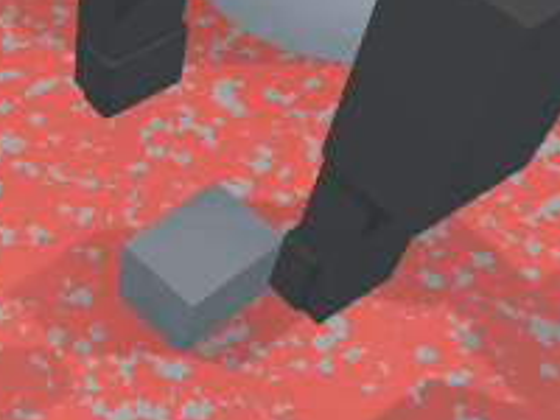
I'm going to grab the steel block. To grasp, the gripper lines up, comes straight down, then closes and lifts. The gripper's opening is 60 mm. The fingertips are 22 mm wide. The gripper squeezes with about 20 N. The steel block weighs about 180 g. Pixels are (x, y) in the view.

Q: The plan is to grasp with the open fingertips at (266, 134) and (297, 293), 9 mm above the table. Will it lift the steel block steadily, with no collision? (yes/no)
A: no
